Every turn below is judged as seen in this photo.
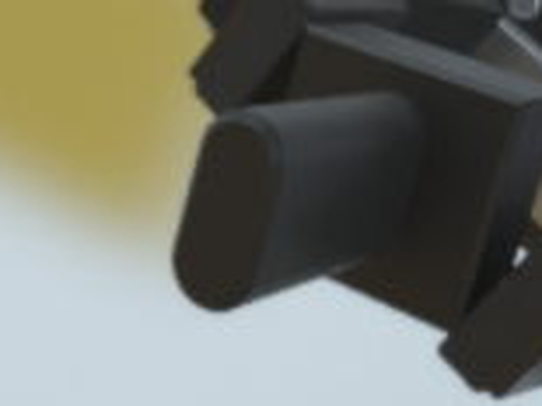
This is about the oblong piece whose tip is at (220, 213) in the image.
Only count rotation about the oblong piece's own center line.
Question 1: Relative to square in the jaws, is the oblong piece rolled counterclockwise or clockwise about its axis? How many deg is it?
Counterclockwise, 24°
